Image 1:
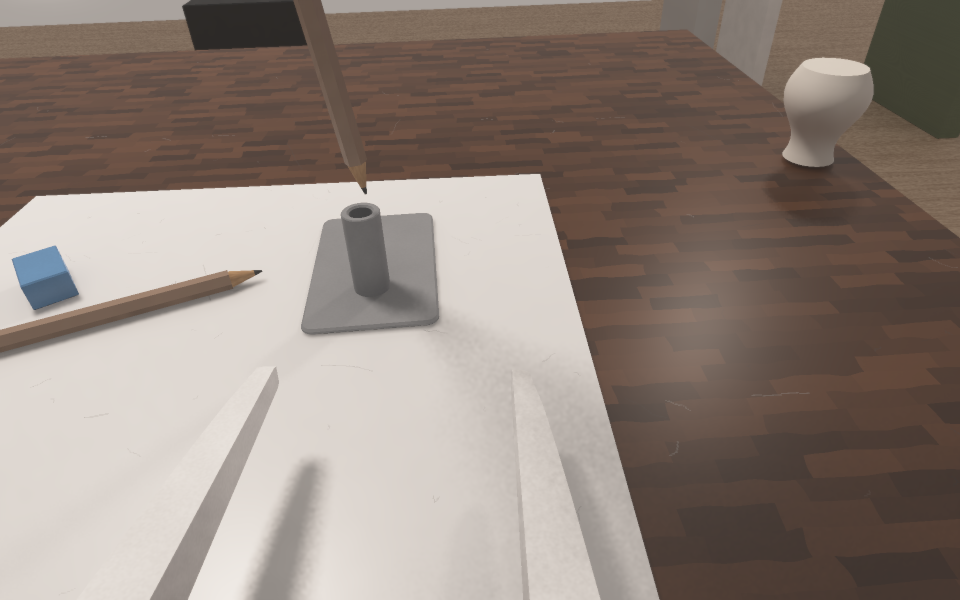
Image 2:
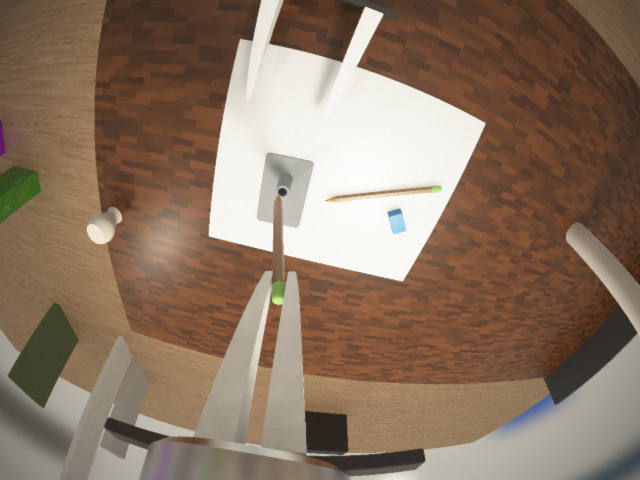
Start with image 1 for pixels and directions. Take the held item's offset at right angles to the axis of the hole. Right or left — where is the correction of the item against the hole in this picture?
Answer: Left
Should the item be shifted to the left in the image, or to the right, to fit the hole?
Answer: It should be shifted to the left.
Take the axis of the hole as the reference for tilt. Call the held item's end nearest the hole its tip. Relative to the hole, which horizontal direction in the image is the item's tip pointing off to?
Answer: Right
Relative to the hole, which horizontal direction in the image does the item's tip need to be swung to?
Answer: Left
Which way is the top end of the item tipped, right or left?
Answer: It's tipped left.
